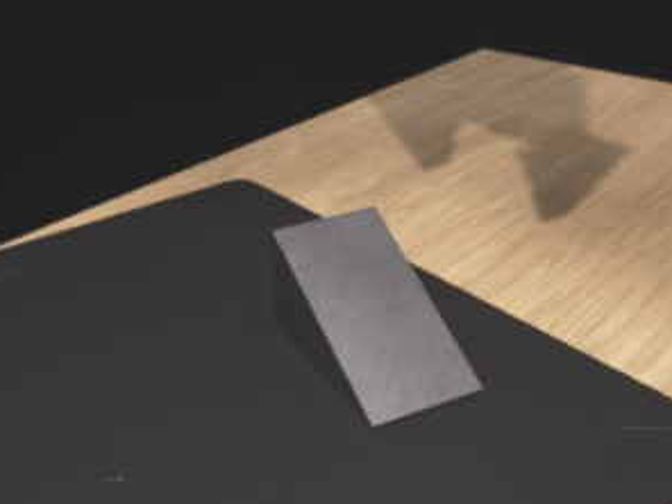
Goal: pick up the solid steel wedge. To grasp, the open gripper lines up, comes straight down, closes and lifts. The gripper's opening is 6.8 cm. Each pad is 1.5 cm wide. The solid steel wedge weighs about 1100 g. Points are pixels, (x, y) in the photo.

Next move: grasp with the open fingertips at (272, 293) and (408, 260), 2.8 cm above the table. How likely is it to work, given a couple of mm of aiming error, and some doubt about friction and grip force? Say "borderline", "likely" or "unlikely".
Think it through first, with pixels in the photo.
Way in: clear.
The fingers overlap it by 1.8 cm from their tips.
Width at the pads: 5.2 cm
Once gripped, the pads press on it head-on.
Weight: about 1100 g
Center of mass: (359, 311), 1.5 cm horizontally from the middle of where it's gripped
The pads can hold that.
Answer: likely
